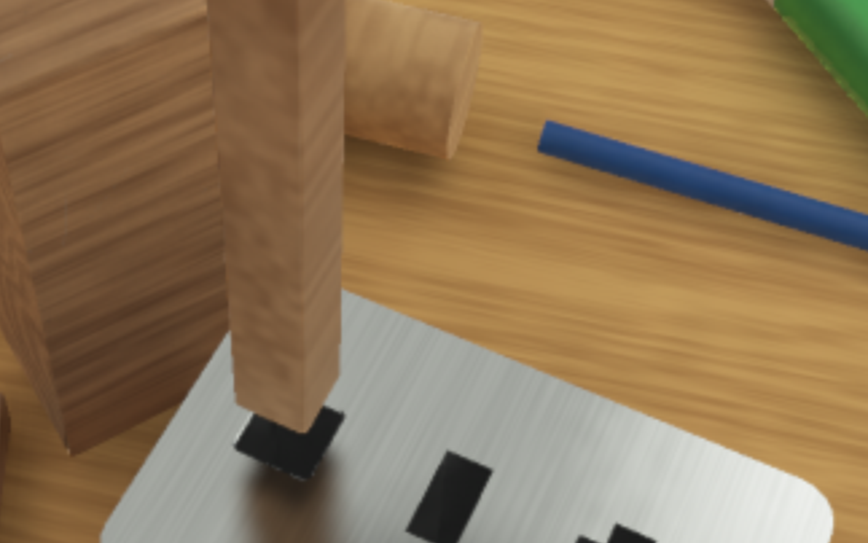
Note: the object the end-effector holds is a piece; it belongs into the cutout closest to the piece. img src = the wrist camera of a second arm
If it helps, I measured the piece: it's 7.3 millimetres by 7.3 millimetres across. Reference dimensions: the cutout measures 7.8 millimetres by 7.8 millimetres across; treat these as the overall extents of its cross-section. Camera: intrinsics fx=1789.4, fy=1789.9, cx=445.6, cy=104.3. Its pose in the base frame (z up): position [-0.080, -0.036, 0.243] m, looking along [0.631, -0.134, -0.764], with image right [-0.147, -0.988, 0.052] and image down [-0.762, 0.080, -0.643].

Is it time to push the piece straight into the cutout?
Yes. It's lined up and straight, so push it straight in.
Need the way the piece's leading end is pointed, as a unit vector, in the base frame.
[0.00, 0.00, -1.00]
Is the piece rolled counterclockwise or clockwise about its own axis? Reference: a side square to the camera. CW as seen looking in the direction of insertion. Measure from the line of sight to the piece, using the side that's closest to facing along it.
clockwise
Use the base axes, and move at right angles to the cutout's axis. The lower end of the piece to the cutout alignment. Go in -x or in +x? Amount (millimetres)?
0.0 mm
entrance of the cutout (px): (289, 429)
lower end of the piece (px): (288, 389)
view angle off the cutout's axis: 30°
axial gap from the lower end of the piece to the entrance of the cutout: 7.2 mm
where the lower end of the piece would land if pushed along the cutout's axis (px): (289, 429)
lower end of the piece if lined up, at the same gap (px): (288, 389)
